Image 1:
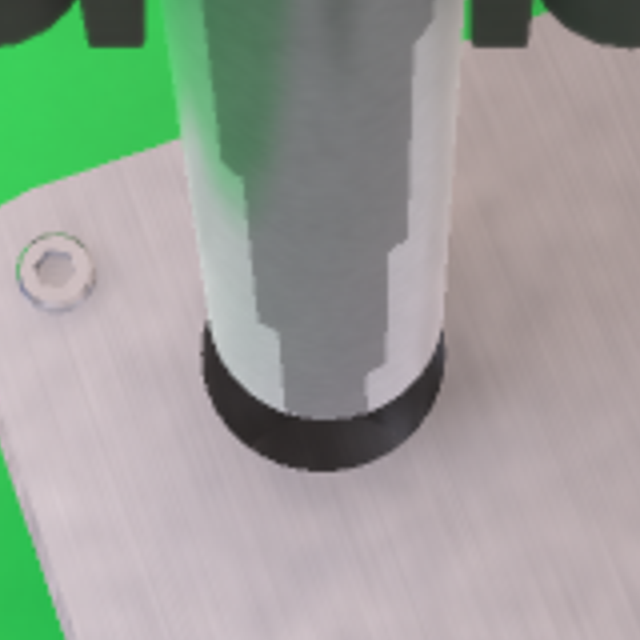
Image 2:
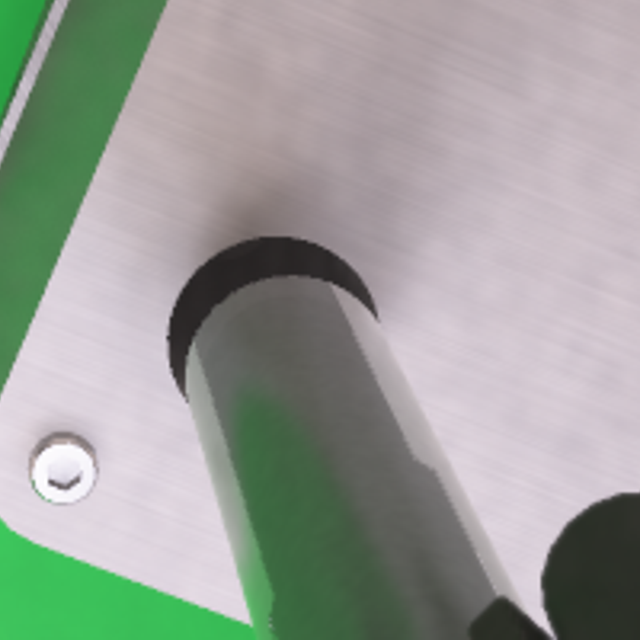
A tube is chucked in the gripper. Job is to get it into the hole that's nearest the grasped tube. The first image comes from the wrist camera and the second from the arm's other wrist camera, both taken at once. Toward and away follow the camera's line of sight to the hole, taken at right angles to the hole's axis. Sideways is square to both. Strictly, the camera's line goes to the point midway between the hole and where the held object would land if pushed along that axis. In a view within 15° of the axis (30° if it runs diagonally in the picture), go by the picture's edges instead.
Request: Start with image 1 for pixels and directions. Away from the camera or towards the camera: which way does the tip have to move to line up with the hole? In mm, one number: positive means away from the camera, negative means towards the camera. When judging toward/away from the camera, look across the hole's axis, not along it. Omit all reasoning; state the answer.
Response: -0.4

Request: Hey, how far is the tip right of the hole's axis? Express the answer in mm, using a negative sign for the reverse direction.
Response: 0.3

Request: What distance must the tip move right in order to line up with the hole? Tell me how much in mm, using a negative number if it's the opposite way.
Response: -0.3

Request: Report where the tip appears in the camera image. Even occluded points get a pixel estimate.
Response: (326, 310)

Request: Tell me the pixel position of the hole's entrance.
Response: (323, 352)

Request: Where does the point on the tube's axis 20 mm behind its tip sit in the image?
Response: (321, 191)

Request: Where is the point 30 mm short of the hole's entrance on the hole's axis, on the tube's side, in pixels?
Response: (317, 174)

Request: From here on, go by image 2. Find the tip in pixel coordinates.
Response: (286, 370)

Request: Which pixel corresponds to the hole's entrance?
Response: (273, 340)

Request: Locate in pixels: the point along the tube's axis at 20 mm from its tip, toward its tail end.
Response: (339, 503)

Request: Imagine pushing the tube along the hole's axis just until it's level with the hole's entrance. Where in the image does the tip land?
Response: (271, 333)

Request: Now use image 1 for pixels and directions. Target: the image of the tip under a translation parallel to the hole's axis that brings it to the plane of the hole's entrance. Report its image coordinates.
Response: (327, 346)

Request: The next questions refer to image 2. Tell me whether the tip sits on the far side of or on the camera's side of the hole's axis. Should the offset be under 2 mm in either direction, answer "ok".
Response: ok

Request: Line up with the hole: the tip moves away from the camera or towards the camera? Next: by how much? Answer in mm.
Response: 0.5 mm away
